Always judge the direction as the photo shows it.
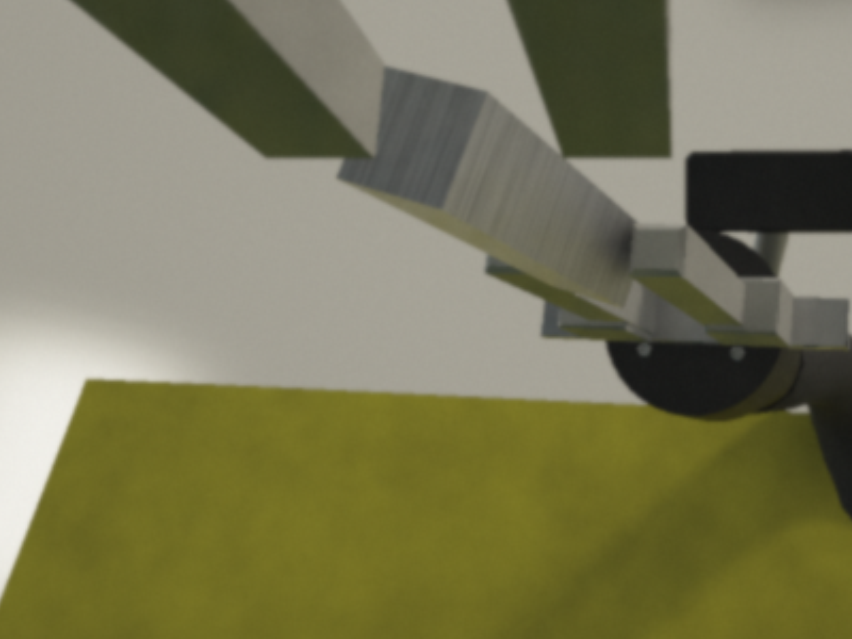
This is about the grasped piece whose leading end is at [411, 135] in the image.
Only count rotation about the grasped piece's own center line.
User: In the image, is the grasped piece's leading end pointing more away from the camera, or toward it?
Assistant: toward
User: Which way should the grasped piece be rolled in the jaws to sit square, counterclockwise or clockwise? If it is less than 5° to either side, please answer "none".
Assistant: counterclockwise
